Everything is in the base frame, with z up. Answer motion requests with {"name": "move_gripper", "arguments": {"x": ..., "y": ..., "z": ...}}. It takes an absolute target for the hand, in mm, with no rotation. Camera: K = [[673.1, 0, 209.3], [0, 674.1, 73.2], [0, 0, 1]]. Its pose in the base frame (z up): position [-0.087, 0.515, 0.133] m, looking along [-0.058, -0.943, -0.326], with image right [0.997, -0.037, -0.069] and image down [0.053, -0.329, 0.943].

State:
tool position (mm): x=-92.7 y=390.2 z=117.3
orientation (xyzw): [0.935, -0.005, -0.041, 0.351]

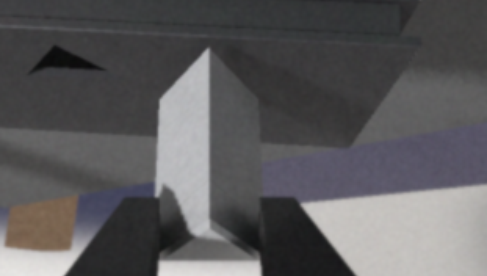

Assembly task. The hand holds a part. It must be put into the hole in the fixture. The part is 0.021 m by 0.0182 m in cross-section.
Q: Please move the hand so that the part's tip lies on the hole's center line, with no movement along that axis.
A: {"name": "move_gripper", "arguments": {"x": -125.4, "y": 378.1, "z": 117.3}}
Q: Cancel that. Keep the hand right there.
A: {"name": "move_gripper", "arguments": {"x": -92.7, "y": 390.2, "z": 117.3}}
